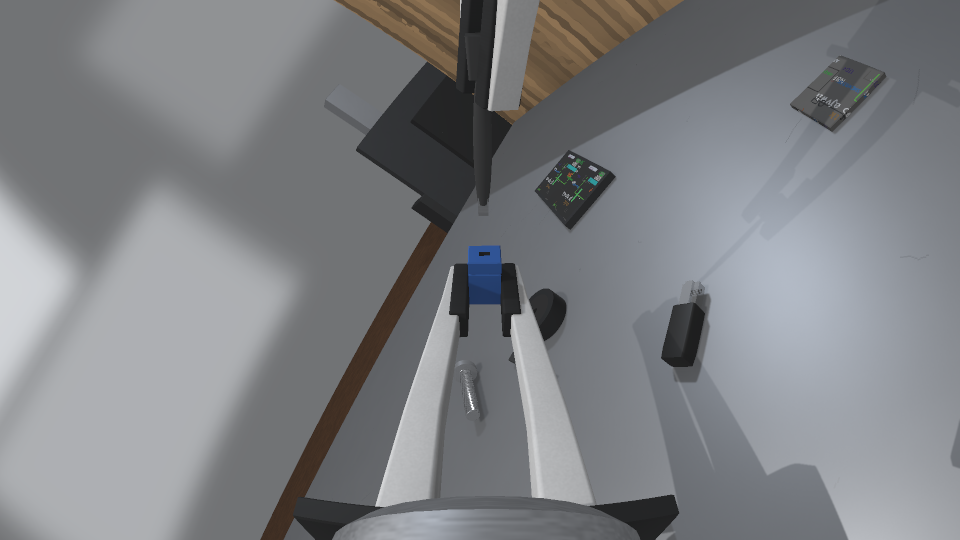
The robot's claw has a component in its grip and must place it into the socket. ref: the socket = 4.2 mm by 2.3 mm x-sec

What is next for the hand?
It's lined up and straight, so push it straight in.
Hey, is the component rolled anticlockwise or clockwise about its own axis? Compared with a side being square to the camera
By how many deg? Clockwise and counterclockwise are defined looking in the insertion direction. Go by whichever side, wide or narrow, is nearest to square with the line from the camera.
Unclear from this view: somewhere between 34° clockwise and 5° anticlockwise. A closer look or another angle would help.
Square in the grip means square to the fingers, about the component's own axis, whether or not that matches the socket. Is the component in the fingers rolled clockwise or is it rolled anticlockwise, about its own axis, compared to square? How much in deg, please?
Unclear from this view: probably between 30° clockwise and 9° anticlockwise. A closer look or another angle would help.
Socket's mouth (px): (484, 253)
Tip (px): (483, 214)
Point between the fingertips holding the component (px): (486, 97)
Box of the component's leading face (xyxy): [478, 213, 488, 216]
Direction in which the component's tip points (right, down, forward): [0.02, 0.74, 0.68]
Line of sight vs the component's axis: 56°
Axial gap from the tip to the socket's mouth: 18.4 mm
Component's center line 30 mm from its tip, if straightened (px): (482, 137)
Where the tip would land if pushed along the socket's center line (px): (483, 253)
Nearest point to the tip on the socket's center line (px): (484, 214)
